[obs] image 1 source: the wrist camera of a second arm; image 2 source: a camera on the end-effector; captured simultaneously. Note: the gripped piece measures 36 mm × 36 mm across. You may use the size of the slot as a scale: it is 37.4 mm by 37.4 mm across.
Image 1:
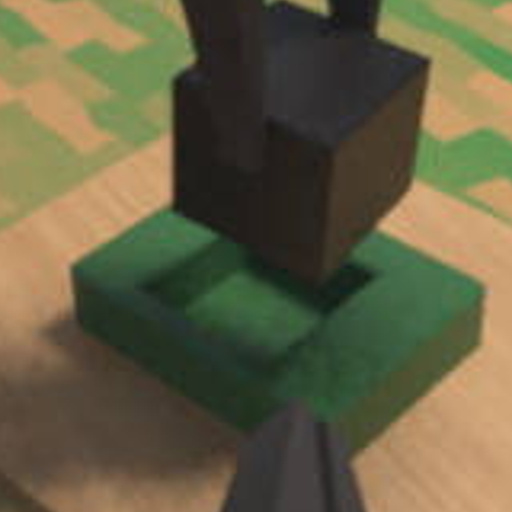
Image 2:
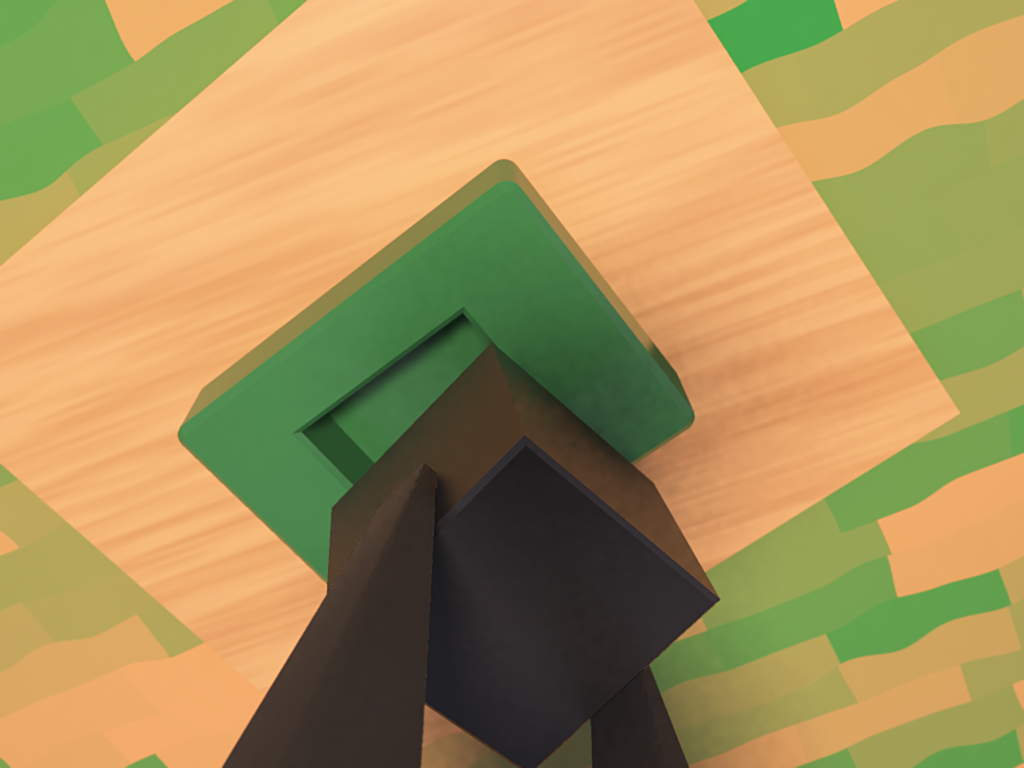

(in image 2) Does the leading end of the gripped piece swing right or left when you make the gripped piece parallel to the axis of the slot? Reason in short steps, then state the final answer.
Leading end at (495, 492)
30 mm back along its center line: (522, 598)
If it were straight, that would be at (499, 610)
The difference has a component of 22.5 px right
At about 7.62 px/mm, that's 22.5 / 7.62 = 3.0 mm
Its back end leans asin(3.0 / 30) = 6° that way, so its leading end points left
Answer: Right
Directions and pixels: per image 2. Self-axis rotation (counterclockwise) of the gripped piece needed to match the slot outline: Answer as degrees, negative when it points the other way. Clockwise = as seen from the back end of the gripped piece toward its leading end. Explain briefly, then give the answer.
Across its leading end, its midline runs from (421, 566) to (571, 416)
Matched to the slot, that would run from (410, 557) to (581, 426)
So it's rolled about 8° counterclockwise
Answer: -8
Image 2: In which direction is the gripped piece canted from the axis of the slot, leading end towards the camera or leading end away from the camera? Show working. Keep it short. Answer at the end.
Leading end at (495, 492)
30 mm back along its center line: (522, 598)
If it were straight, that would be at (499, 610)
The difference has a component of 10.9 px towards the camera
At about 6.24 px/mm, that's 10.9 / 6.24 = 1.7 mm
Its back end leans asin(1.7 / 30) = 3° that way, so its leading end points away from the camera
Answer: Away
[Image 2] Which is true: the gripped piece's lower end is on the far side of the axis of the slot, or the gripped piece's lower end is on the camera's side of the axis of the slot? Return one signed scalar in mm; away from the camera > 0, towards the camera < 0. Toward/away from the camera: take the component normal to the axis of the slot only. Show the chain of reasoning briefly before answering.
Image 2: leading end at (495, 492), slot at (446, 449)
Image 1: leading end at (292, 203), slot at (259, 278)
Let g be the gap along the axis, d the offset away from image 2's camera, and s the offset to the right in image 2
s ≈ 8.3 mm
In image 2 it looks 6.5 mm out along the axis: 0.48 g + 0.88 d - 0.04 s = 6.5
In image 1 it looks 15.4 mm out along the axis: 0.77 g - 0.09 d - 0.63 s = 15.4
Solving: g = 26.0 mm, d = -6.4 mm
Answer: -6.4
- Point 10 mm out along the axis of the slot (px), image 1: (258, 243)
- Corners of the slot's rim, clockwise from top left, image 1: (140, 284), (254, 208), (377, 272), (265, 359)
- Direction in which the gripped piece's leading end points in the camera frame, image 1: [-0.06, 0.76, 0.65]
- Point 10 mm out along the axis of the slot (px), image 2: (445, 476)
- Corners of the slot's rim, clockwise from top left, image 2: (300, 434), (462, 314), (588, 463), (431, 569)
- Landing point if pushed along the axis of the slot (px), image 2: (492, 418)
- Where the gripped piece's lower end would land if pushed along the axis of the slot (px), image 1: (294, 298)
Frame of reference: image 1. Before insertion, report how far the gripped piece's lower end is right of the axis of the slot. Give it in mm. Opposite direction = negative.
+7.5
